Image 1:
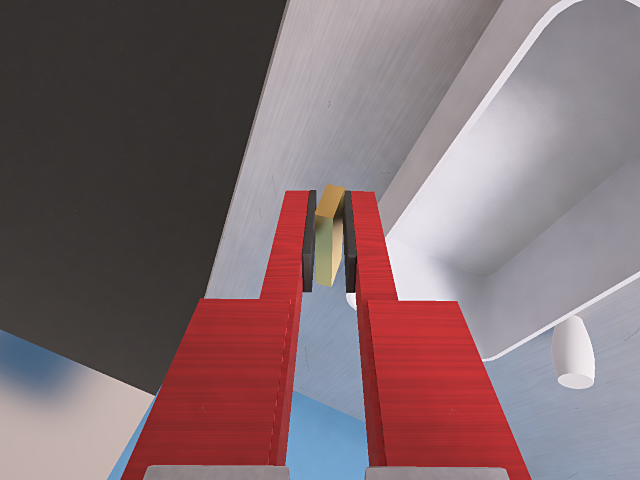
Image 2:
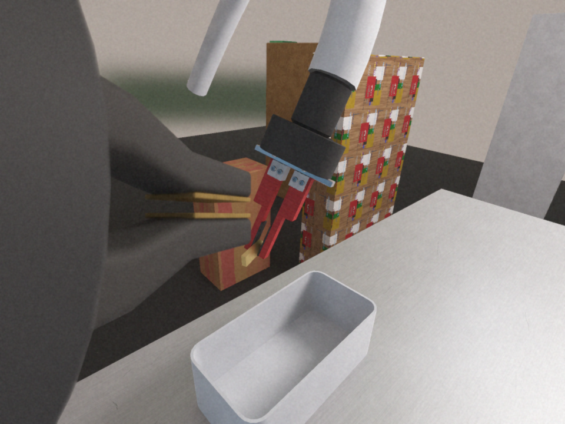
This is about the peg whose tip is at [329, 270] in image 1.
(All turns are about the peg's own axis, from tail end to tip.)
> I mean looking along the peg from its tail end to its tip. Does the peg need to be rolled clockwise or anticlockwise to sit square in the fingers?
Anticlockwise
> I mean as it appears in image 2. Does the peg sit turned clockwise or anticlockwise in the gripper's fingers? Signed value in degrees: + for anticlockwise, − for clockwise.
16
